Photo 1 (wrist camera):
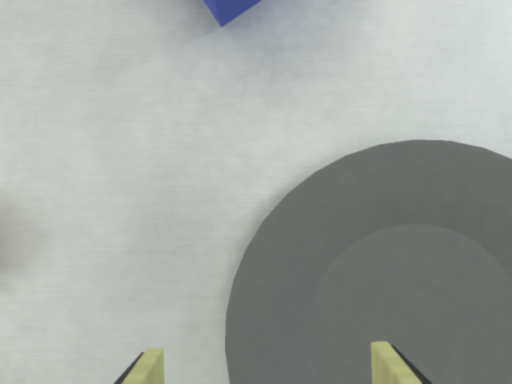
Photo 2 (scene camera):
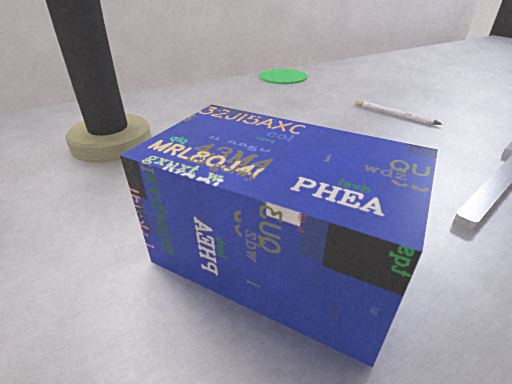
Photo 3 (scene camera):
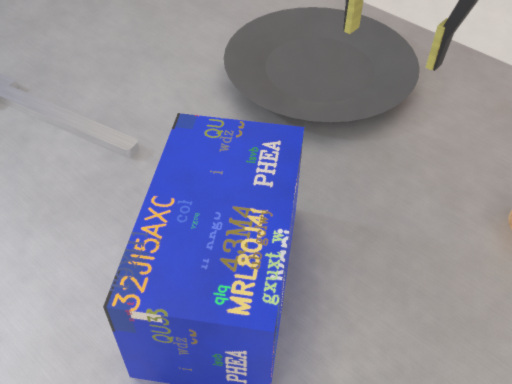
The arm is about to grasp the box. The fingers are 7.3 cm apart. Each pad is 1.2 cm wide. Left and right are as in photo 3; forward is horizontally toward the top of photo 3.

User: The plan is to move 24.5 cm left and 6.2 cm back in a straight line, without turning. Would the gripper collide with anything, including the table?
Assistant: No
